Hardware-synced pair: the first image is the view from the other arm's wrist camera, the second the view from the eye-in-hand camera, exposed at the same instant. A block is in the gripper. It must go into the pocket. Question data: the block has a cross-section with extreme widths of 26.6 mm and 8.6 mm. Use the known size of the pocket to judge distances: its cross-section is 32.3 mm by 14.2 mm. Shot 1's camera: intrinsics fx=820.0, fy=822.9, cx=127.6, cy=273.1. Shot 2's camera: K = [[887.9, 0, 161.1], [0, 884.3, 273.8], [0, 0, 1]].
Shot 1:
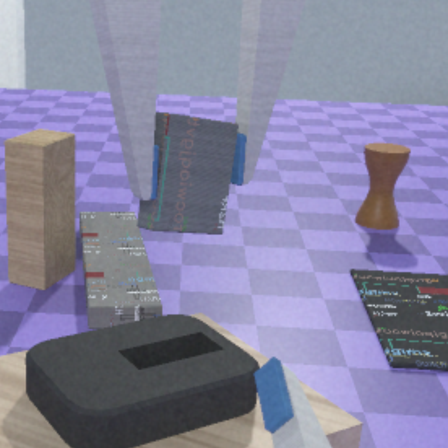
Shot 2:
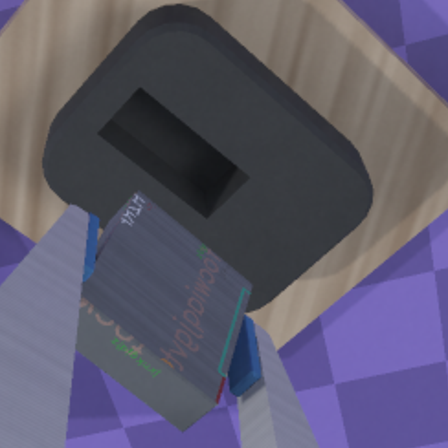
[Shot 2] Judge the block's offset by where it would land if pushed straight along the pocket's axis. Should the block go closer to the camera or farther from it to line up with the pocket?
Farther
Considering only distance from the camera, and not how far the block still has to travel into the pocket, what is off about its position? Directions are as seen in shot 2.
It is too close to the camera
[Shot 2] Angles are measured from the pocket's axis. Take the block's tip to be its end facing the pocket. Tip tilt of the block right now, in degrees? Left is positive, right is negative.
-14°
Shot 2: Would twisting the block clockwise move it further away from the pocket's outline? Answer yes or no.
No
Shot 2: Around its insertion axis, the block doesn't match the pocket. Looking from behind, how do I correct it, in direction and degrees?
Clockwise by 3°
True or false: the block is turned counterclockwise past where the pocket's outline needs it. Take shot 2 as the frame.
True
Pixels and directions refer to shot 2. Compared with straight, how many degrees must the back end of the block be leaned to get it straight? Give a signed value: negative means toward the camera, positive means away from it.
+2°
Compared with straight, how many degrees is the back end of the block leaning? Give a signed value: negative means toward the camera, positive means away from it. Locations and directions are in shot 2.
-2°
